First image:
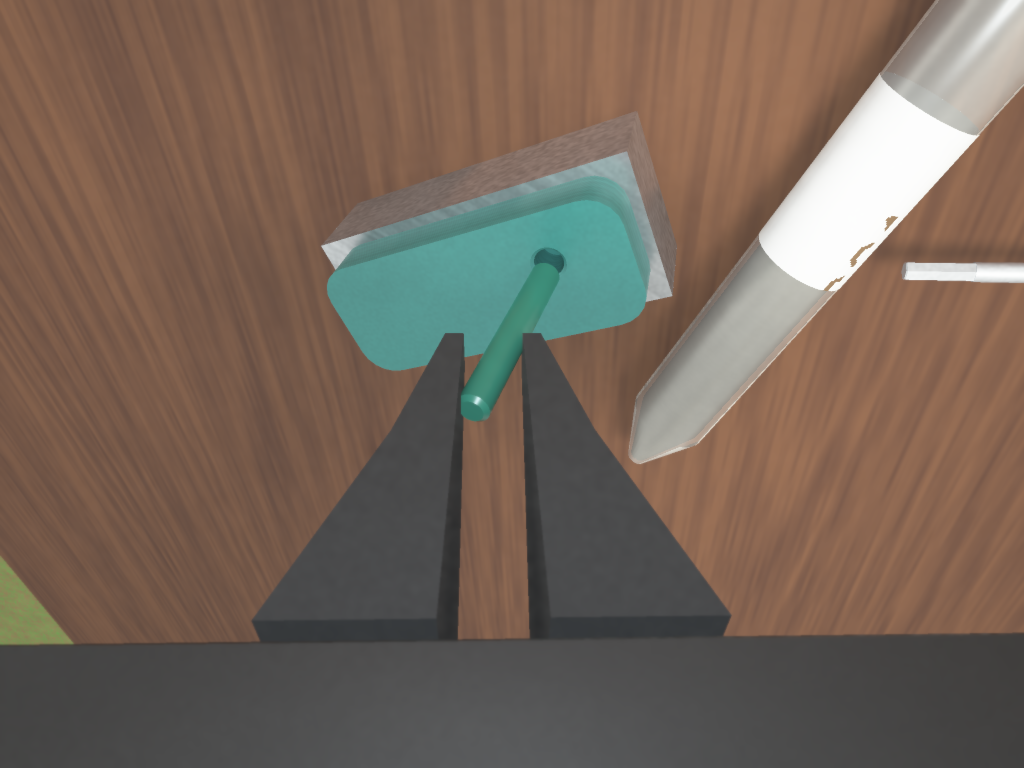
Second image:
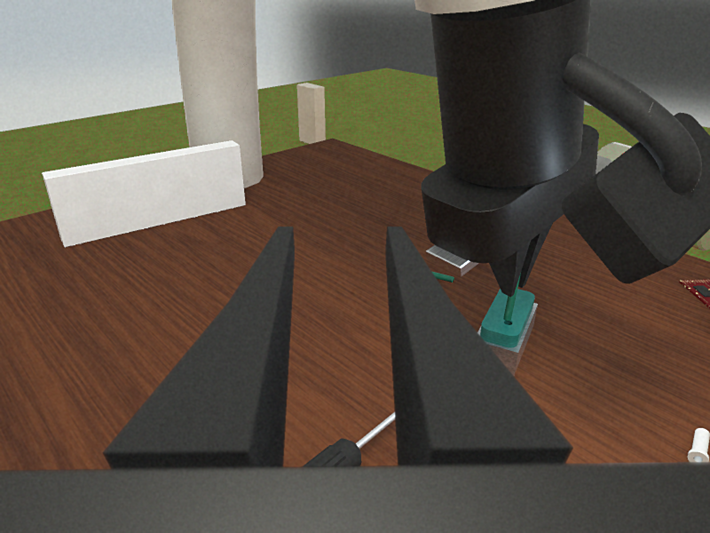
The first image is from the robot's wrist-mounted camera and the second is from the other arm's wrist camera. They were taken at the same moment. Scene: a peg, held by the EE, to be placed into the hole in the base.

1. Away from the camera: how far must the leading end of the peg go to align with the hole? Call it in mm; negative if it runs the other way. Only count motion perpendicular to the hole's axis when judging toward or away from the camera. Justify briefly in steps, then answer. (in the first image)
The first image: tip at [546, 273], hole at [548, 264]
The second image: tip at [507, 319], hole at [508, 322]
Let g be the gap along the axis, d the offset away from the first image's camera, and s the offset to the right in the first image
s ≈ 0.2 mm
In the first image it looks 1.4 mm out along the axis: 0.53 g + 0.85 d = 1.4
In the second image it looks 1.3 mm out along the axis: 0.83 g + 0.4 d - 0.38 s = 1.3
Solving: g = 1.2 mm, d = 0.9 mm
Answer: -0.9
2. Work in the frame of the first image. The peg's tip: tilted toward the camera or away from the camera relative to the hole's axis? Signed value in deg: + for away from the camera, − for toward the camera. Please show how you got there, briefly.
Tip at [546, 273]
30 mm back along its center line: [477, 400]
If it were straight, that would be at [502, 400]
The difference has a component of 9.0 px away from the camera
At about 5.84 px/mm, that's 9.0 / 5.84 = 1.5 mm
Its tail end leans asin(1.5 / 30) = 3° that way, so its tip points toward the camera
Answer: -3
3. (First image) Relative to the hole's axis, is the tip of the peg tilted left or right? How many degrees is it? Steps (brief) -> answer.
Tip at [546, 273]
30 mm back along its center line: [477, 400]
If it were straight, that would be at [502, 400]
The difference has a component of 23.6 px left
At about 8.11 px/mm, that's 23.6 / 8.11 = 2.9 mm
Its tail end leans asin(2.9 / 30) = 6° that way, so its tip points right
Answer: 6° right
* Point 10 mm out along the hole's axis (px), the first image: [535, 299]
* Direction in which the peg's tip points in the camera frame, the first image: [0.32, -0.63, 0.70]
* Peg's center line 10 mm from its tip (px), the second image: [510, 304]
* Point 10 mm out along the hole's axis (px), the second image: [510, 307]
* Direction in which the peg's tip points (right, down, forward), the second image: [-0.07, 0.91, 0.41]
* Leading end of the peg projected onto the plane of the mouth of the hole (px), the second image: [506, 321]
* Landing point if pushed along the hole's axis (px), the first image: [548, 269]
